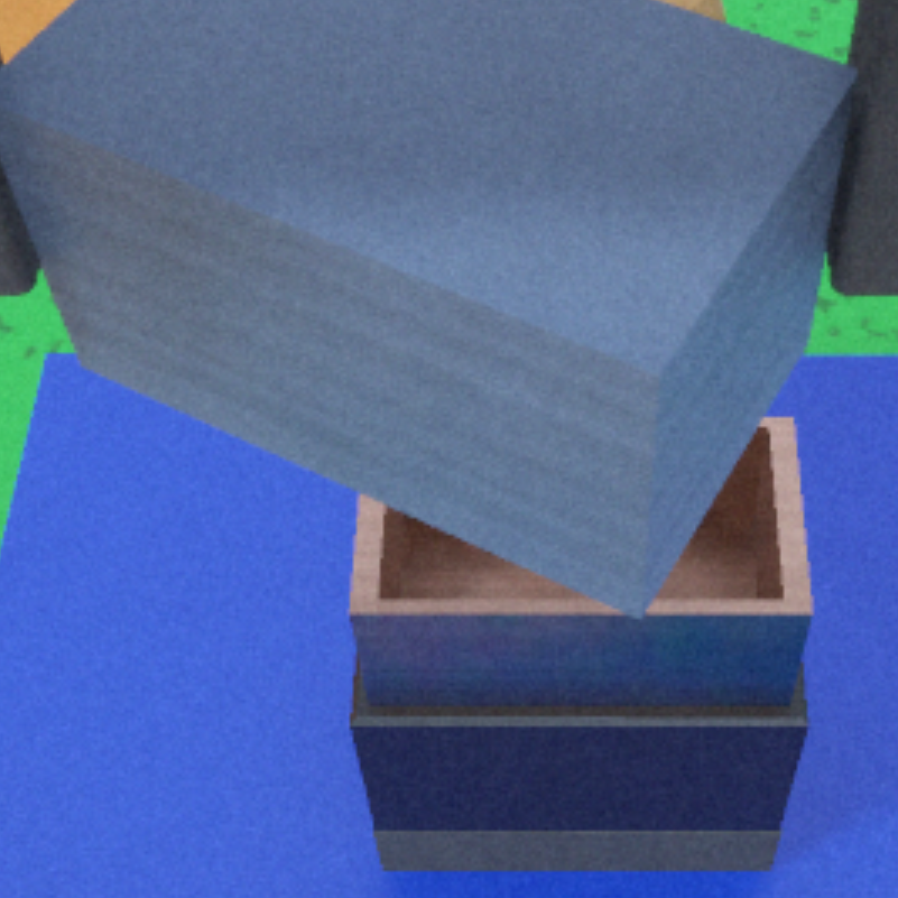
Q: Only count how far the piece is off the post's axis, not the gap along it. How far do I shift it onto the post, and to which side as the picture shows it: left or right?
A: 10 mm to the right

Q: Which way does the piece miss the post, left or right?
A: left

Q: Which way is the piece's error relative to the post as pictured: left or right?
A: Left

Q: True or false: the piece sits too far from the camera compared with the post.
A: False

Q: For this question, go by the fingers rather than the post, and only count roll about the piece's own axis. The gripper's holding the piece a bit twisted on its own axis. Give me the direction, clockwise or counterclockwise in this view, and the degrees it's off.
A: Clockwise, 28°

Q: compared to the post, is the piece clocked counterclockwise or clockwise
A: clockwise
